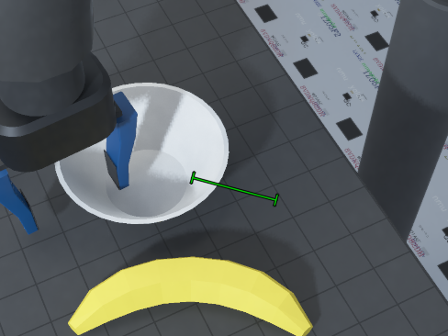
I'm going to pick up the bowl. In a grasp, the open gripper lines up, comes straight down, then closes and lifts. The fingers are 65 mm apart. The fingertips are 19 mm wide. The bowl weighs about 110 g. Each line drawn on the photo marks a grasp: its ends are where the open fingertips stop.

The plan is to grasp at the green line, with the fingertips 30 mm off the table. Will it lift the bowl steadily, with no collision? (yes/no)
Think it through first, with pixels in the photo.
Open fingertips: (192, 177) and (275, 200)
Way in: clear.
The fingers overlap it by 19 mm from their tips.
Width at the pads: 17 mm
Once gripped, the pads press on it about 20° from head-on.
Weight: about 110 g
Center of mass: (144, 169), 56 mm horizontally from the middle of where it's gripped
That's more twist than the pads can resist.
Answer: no
